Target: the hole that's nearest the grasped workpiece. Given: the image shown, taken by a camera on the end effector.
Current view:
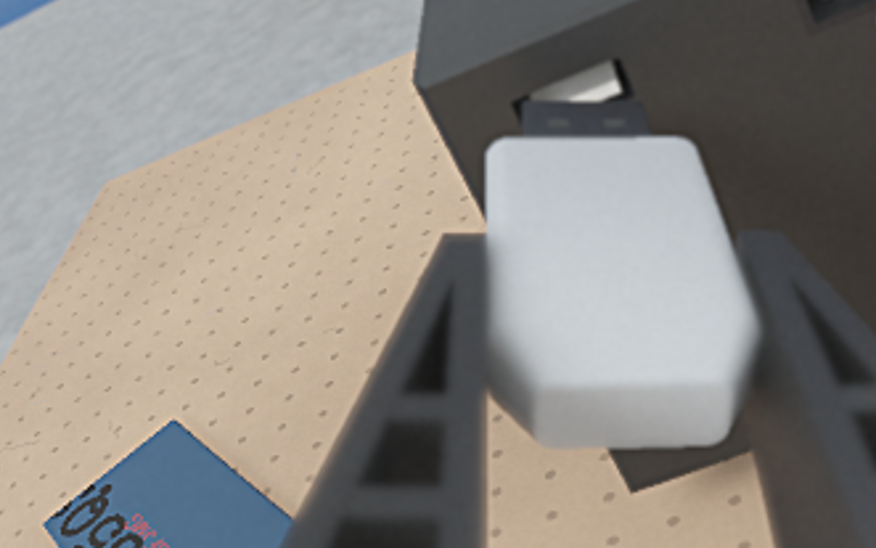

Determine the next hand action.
Roll the grasped workpiece 24.4° anticlockwise, as seen from its tail end. Then slide it straight in.
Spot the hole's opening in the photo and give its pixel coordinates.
(573, 99)
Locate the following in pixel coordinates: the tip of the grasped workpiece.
(581, 120)
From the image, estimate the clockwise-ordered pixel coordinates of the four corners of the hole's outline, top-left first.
(509, 102), (619, 56), (636, 96), (528, 140)
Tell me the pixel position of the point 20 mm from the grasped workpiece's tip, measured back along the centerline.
(598, 216)
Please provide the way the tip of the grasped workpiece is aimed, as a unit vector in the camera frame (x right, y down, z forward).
[0.00, -0.39, 0.92]
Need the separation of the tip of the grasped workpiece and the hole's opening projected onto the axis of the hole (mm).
6.3
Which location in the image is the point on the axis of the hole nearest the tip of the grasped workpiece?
(577, 125)
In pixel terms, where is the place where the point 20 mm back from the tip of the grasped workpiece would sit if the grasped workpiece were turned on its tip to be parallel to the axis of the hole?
(597, 222)
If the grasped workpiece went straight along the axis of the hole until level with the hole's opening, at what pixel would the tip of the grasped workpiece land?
(577, 94)
